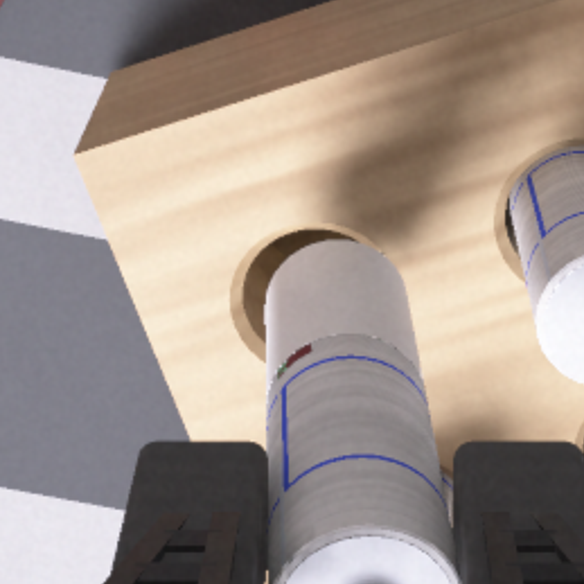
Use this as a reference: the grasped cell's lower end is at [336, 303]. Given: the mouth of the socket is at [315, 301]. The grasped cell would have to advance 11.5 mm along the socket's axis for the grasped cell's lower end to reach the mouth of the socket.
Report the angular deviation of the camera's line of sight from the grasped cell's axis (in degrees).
26°

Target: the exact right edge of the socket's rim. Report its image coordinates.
[389, 304]

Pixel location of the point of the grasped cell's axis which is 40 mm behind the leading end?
[359, 533]

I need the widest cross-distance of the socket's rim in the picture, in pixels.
148 px

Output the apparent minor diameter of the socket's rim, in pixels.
133 px

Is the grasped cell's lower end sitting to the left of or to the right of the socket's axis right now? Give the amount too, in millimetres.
right, 2.2 mm

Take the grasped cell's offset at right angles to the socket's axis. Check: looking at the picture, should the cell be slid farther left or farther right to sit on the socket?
Farther left

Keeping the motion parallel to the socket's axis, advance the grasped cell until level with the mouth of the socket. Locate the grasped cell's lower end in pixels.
[338, 255]

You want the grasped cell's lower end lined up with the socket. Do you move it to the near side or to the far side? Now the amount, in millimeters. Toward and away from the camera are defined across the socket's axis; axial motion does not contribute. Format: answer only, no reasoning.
far side, 5.5 mm

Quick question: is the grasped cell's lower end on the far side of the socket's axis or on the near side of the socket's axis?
near side

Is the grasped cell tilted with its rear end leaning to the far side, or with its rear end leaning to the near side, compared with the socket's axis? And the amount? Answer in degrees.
0°

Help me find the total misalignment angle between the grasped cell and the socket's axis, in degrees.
3°
